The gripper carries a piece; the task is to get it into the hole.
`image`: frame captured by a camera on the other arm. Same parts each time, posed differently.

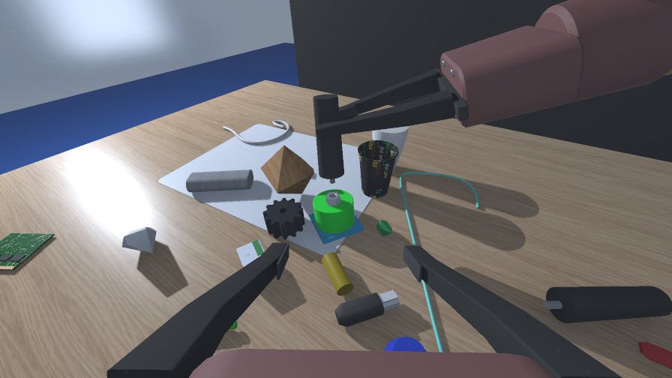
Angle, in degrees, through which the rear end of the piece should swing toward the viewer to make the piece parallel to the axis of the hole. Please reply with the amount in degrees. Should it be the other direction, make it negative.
+3

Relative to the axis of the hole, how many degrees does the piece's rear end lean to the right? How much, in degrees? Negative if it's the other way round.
0
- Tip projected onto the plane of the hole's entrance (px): [333, 193]

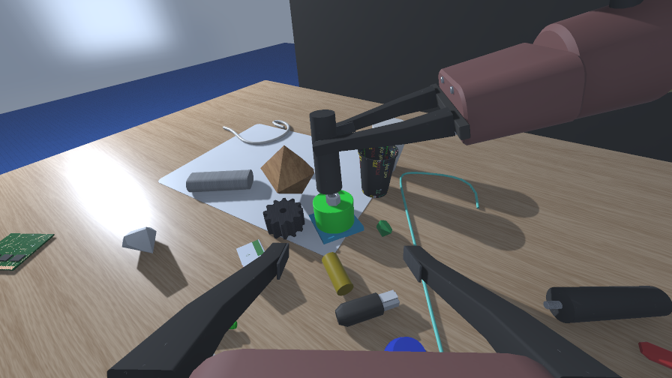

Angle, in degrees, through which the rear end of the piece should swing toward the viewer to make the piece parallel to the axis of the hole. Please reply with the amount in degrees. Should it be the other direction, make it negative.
0

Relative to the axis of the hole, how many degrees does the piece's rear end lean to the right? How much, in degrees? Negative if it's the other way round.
0
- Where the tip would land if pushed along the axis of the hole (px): [330, 198]
